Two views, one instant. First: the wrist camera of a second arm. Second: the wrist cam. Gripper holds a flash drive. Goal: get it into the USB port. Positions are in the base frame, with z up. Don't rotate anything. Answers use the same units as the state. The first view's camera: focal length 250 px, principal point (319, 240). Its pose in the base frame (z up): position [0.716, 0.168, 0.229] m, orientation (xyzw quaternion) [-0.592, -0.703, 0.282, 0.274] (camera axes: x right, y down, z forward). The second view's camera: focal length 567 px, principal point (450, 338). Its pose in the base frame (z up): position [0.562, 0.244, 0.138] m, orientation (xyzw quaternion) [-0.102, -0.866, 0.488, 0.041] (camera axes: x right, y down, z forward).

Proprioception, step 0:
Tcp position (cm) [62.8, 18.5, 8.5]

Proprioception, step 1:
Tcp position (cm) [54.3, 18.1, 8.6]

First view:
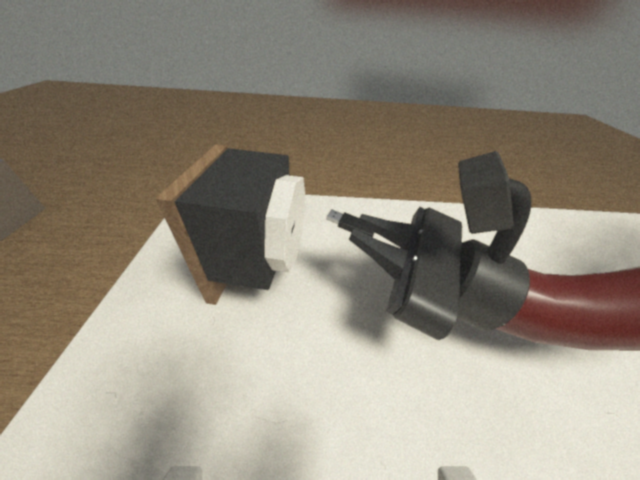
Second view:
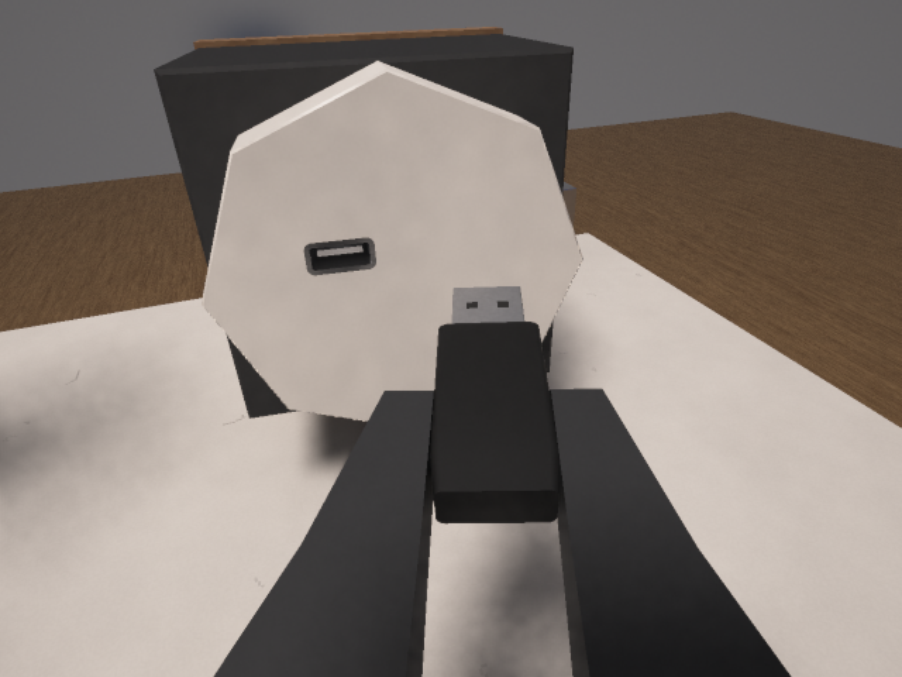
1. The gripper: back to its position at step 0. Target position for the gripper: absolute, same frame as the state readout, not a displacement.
[62.8, 18.5, 8.5]
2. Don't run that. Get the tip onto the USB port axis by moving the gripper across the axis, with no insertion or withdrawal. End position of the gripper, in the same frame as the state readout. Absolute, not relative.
[56.8, 18.1, 8.6]
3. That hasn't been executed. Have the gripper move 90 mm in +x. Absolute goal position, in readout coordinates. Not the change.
[63.3, 18.1, 8.6]
